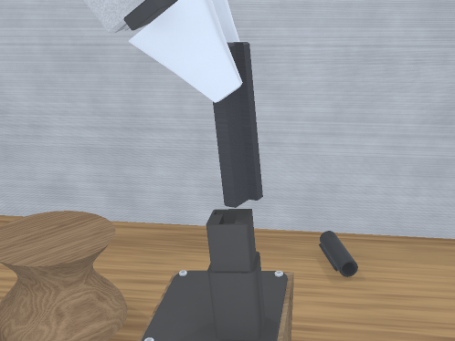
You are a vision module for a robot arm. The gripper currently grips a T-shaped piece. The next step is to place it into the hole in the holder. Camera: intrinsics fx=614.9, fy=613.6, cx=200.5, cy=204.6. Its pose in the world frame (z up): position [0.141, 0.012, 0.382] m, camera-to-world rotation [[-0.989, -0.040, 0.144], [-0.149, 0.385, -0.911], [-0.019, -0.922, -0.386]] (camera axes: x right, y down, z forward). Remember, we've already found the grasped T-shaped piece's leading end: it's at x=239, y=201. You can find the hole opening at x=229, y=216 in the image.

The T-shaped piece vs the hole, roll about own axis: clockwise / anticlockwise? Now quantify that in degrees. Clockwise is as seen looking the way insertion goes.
clockwise, 26°

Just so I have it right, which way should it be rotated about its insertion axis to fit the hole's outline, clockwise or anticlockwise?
Anticlockwise

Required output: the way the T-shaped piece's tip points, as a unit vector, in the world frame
[-0.10, 0.01, -0.99]

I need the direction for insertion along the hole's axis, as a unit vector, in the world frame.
[-0.09, 0.01, -1.00]

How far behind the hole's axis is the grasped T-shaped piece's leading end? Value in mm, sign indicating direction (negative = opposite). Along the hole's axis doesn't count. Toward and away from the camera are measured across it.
5.2

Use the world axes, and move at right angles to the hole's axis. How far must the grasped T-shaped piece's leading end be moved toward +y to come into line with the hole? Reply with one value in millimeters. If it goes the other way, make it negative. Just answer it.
6.0

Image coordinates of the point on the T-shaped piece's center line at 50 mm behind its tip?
x=229, y=103

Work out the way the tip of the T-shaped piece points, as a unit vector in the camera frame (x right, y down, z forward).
[0.12, 0.93, 0.36]

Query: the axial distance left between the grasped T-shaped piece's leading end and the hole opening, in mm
5.3 mm

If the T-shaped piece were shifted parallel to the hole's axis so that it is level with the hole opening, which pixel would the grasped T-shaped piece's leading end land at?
x=240, y=211

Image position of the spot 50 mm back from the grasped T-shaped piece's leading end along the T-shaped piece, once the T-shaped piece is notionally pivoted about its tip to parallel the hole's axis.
x=230, y=103

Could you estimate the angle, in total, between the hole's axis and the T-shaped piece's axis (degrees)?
1°
